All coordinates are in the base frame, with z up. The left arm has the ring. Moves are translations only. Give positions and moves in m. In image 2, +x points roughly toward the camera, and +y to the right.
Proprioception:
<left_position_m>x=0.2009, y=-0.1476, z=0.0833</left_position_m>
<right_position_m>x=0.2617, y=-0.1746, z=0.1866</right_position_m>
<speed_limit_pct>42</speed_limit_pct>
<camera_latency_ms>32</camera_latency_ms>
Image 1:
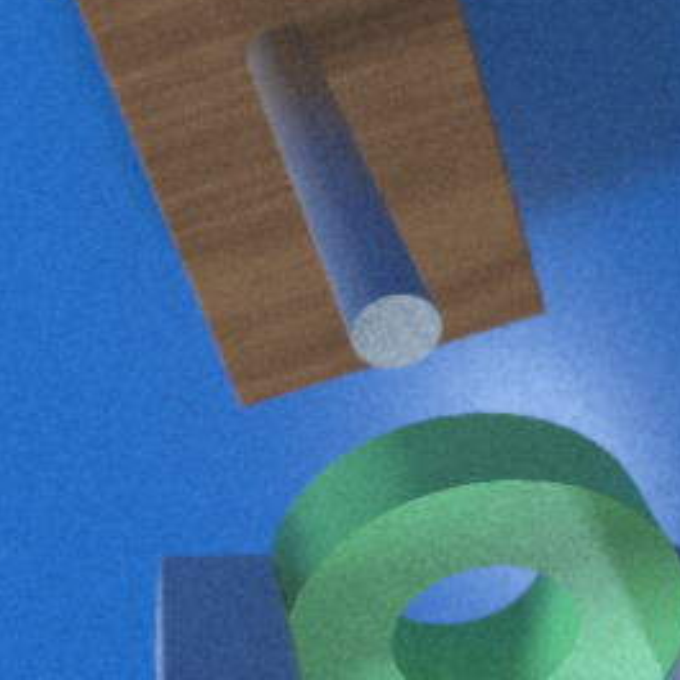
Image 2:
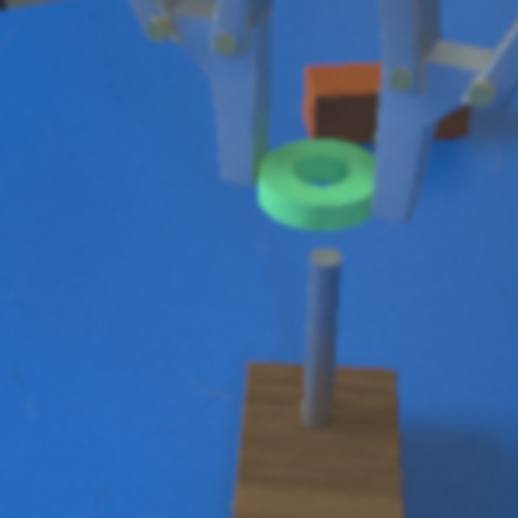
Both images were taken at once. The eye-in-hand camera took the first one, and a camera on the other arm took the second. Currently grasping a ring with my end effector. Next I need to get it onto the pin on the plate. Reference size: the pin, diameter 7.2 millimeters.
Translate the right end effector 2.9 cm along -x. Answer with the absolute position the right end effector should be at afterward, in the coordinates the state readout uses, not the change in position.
x=0.2327, y=-0.1746, z=0.1866

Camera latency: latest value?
32 ms
